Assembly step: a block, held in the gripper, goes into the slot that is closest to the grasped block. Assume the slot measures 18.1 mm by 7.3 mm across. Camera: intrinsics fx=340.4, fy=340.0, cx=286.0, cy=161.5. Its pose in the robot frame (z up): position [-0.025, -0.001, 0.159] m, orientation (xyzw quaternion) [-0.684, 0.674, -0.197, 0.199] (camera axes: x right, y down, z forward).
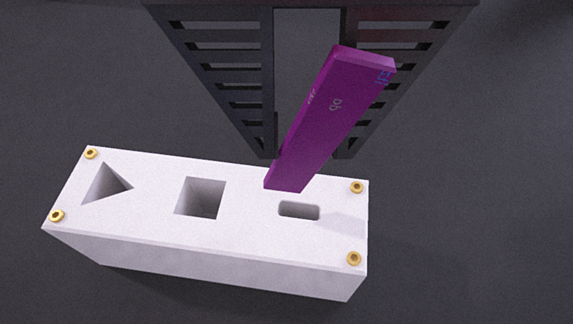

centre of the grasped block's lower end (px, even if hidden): [281, 187]
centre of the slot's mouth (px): [299, 210]
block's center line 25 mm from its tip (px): [302, 155]
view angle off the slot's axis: 24.5°
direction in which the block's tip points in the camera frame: [-0.28, 0.48, 0.83]
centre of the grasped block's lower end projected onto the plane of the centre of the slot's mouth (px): [282, 204]
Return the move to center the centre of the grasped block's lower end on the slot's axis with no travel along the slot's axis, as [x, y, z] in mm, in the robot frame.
[-2.8, -7.3, 0.0]
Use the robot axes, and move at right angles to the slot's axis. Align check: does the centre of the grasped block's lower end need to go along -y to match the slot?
yes
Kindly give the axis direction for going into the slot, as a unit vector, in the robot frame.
[0.00, 0.00, -1.00]
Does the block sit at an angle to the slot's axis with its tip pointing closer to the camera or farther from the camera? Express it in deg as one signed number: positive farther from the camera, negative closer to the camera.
2.3
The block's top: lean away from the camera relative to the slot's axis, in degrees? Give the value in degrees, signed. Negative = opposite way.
-2.3
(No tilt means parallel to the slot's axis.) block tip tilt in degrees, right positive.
-16.4
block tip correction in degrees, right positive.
16.4
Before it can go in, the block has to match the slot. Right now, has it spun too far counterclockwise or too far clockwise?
counterclockwise
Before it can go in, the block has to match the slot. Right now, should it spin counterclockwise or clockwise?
clockwise
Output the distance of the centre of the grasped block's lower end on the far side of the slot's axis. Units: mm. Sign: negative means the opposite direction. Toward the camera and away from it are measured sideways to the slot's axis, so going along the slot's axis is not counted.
2.7
